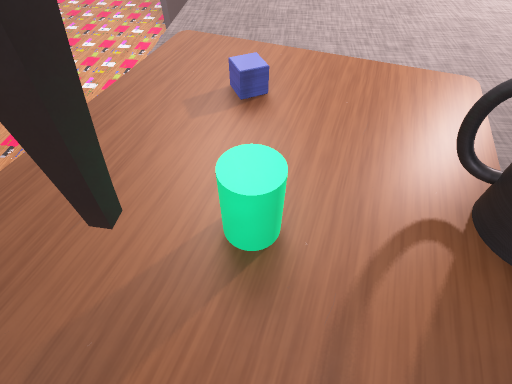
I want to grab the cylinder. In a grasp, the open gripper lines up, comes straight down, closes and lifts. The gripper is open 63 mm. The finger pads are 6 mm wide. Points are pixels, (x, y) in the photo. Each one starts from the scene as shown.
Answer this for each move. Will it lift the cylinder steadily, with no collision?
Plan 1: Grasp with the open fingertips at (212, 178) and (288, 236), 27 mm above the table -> Yes.
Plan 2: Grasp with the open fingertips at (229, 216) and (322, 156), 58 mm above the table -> No.
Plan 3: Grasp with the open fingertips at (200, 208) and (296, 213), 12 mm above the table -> Yes.
